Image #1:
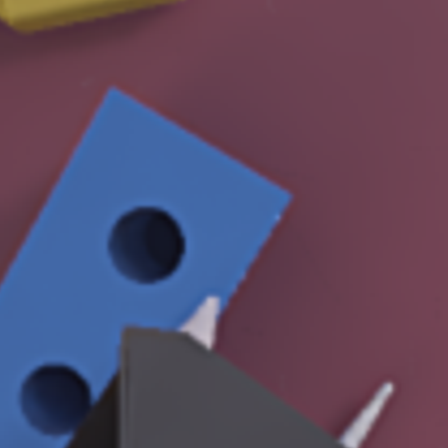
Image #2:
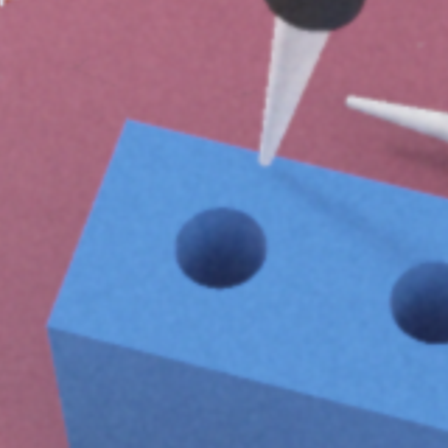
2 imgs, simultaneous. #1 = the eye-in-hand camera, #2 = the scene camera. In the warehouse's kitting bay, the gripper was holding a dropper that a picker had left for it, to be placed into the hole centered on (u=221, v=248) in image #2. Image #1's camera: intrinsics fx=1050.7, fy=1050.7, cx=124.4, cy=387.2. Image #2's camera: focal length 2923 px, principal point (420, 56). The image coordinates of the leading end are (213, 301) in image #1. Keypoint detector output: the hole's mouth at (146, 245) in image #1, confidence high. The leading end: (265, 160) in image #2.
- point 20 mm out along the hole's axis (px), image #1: (129, 250)
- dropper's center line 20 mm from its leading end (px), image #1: (198, 331)
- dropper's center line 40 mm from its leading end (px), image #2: (304, 20)
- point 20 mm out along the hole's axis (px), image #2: (216, 181)
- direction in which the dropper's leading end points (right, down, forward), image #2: [-0.18, 0.53, 0.83]
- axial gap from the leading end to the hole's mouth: 2 mm
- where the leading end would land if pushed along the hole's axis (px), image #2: (265, 165)
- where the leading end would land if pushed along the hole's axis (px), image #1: (213, 300)
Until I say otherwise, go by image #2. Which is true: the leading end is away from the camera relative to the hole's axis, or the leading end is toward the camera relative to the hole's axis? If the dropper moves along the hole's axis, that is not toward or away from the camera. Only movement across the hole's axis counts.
away
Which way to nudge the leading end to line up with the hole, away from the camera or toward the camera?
toward
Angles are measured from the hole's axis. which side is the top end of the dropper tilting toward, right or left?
right
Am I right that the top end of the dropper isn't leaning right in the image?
No
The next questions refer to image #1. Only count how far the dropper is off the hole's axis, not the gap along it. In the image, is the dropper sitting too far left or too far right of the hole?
Right
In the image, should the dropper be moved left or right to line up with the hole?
Left
